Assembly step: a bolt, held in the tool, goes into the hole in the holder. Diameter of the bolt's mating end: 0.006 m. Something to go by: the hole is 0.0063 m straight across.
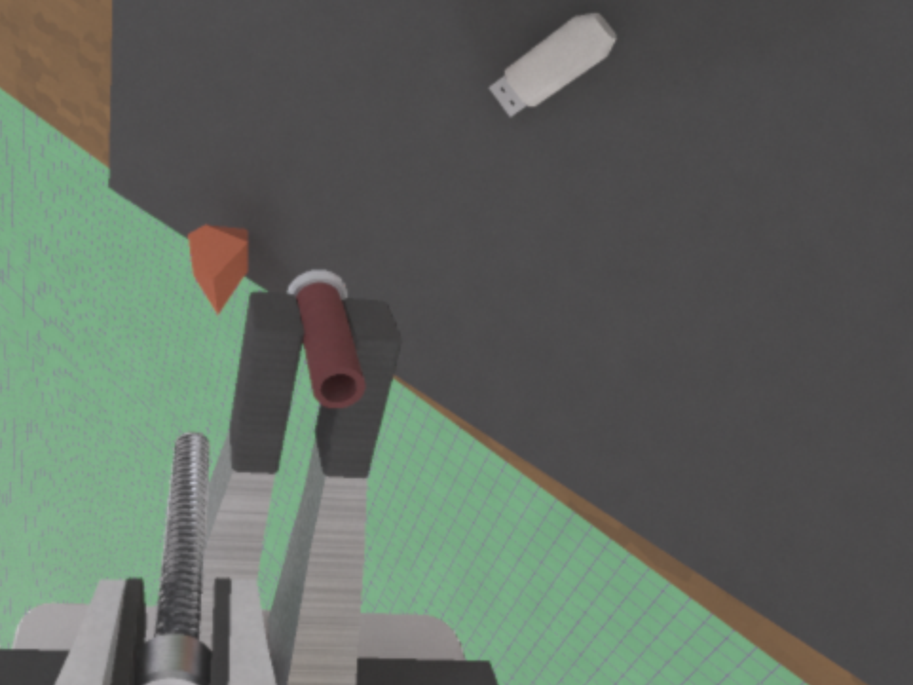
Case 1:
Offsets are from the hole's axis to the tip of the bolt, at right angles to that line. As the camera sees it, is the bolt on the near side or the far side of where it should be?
the far side
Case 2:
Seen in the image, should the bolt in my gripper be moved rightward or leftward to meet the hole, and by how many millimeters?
Rightward, 25 mm
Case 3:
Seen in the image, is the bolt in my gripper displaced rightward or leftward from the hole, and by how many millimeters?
Leftward, 25 mm
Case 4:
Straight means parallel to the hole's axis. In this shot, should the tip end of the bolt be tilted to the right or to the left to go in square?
It should be tilted to the left.
